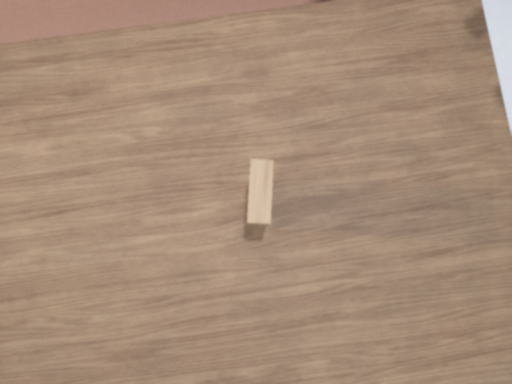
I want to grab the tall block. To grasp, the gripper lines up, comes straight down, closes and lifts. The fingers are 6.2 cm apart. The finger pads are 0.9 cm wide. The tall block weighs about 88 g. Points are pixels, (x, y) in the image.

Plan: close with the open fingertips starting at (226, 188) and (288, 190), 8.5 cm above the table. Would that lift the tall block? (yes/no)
yes
